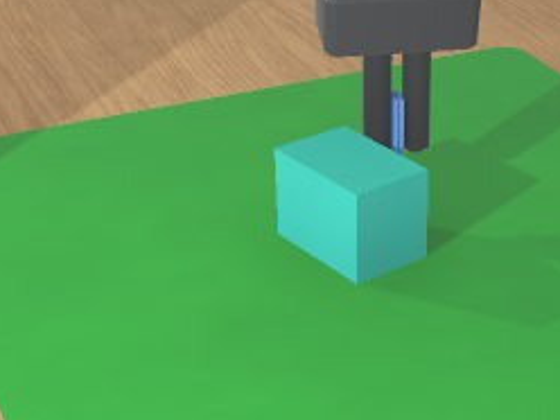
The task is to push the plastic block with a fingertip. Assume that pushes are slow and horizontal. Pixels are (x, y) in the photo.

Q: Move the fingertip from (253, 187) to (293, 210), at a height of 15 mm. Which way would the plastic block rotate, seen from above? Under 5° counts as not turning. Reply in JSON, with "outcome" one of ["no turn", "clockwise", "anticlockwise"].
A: {"outcome": "anticlockwise"}
